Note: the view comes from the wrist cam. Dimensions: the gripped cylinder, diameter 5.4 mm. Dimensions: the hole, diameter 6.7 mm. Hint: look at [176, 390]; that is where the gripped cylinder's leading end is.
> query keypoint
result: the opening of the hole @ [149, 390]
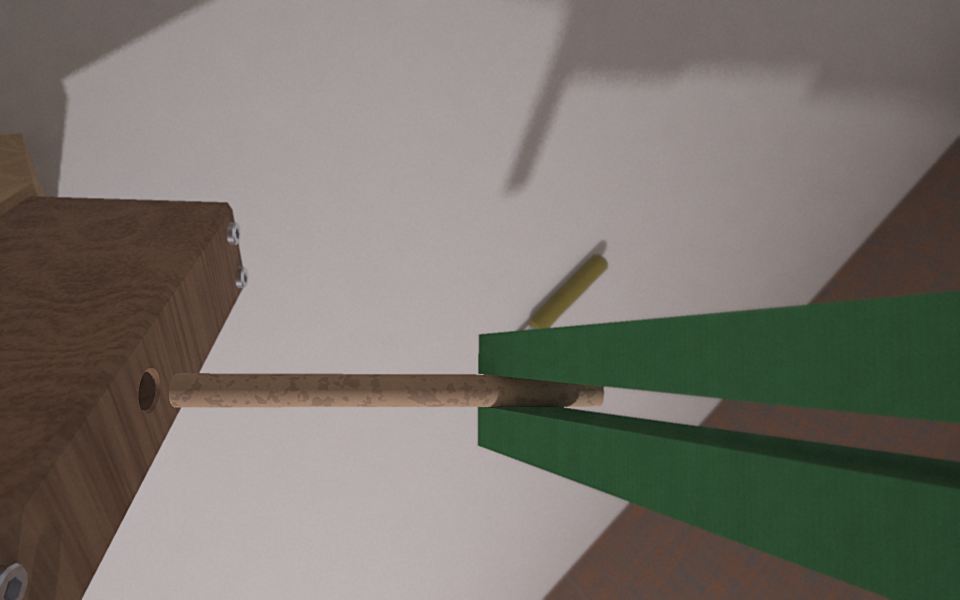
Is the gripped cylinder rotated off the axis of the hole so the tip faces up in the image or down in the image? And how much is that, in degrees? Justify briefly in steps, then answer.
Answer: Tip at [176, 390]
50 mm back along its center line: [486, 390]
If it were straight, that would be at [486, 390]
The difference has a component of 0.0 px down in the image
At about 6.0 px/mm, that's 0.0 / 6.0 = 0.0 mm
Its tail end leans asin(0.0 / 50) = 0° that way
Answer: 0 degrees
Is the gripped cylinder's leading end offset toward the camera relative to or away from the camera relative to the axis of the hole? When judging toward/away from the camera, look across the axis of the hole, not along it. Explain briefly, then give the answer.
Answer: Tip at [176, 390], hole at [149, 390]
Gap along the axis ≈ 6.7 mm
Pushed straight in, it lands at [132, 390]
Its miss has a component of 17.2 px toward the camera
Scale that way ≈ 2.93 px/mm
Offset = 17.2 / 2.93 = 5.9 mm
Answer: Toward
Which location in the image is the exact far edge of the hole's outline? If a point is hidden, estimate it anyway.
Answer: [158, 390]
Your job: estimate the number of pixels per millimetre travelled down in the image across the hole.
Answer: 6.0
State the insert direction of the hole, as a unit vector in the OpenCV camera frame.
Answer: [-1.00, -0.02, -0.09]
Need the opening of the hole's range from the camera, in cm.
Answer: 11.4 cm
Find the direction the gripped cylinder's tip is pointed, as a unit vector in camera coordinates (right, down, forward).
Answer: [-1.00, -0.02, -0.09]
